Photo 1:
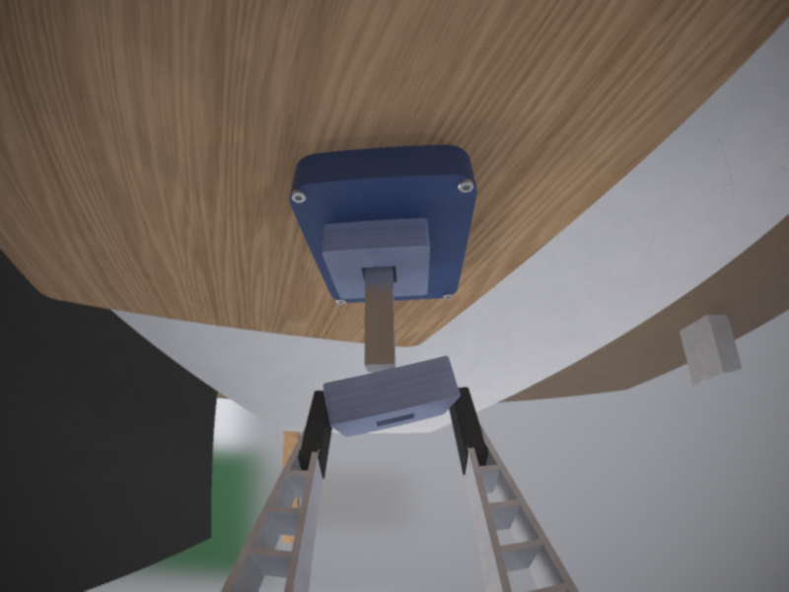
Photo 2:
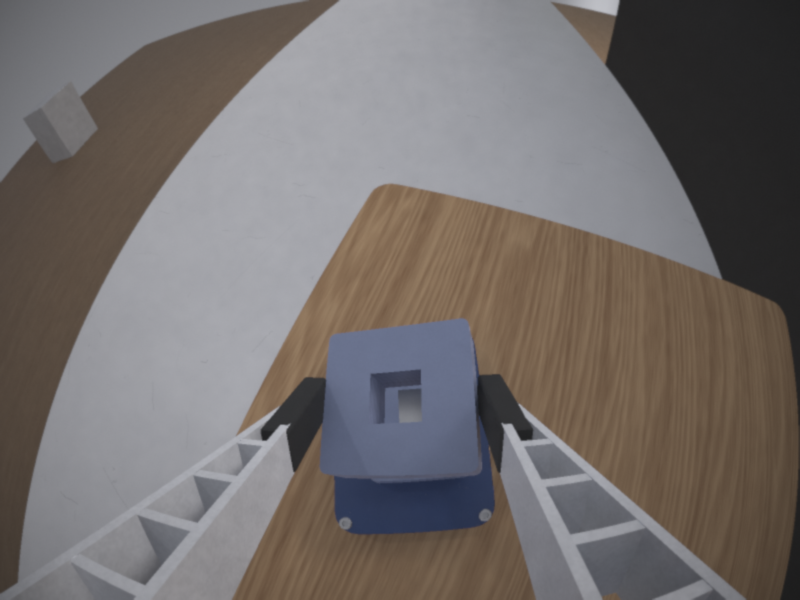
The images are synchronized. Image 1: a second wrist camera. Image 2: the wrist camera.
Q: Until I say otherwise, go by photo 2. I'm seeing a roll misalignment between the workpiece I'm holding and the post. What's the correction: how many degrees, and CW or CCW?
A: 3° CCW
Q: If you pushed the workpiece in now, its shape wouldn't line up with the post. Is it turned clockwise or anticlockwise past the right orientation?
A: It's turned clockwise past it.
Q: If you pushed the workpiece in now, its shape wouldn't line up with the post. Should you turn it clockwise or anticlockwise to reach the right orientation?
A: Turn it anticlockwise.
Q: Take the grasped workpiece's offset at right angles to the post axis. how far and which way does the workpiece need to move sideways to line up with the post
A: 2.6 mm right
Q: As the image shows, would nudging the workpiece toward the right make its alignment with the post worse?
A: No
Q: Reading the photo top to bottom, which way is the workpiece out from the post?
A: Toward the bottom
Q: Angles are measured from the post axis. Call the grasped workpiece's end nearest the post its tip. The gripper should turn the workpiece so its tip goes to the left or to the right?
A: So the tip goes to the left.
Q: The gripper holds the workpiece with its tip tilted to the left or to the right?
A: The tip is tilted to the right.
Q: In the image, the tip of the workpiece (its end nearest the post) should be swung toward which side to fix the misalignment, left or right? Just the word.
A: left
